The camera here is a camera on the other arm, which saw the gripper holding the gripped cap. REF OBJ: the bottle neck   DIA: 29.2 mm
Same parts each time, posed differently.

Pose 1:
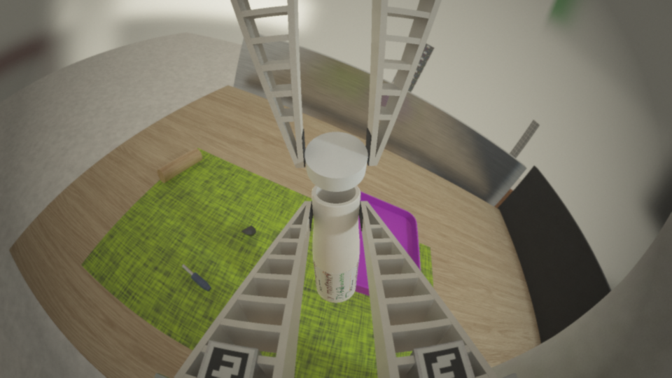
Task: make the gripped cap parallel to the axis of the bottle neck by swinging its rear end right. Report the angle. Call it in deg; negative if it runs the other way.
0

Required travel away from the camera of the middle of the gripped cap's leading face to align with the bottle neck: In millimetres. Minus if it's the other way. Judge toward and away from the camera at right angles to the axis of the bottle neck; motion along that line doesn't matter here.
+2

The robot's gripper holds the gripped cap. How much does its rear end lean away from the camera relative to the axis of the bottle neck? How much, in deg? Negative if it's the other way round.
-21

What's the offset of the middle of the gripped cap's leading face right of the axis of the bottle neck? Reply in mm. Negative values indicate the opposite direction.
0

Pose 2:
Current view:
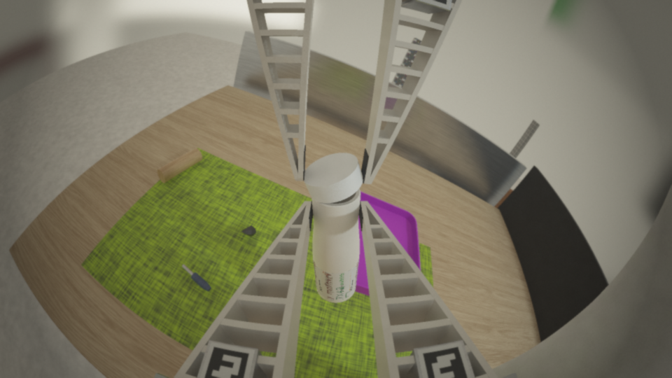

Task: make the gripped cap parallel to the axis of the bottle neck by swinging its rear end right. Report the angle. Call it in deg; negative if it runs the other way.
+17

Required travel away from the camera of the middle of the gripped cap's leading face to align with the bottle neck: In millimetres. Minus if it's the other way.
0

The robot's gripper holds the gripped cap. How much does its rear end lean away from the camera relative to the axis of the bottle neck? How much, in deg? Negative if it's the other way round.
-1

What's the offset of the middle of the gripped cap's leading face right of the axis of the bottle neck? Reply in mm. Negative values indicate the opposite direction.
0
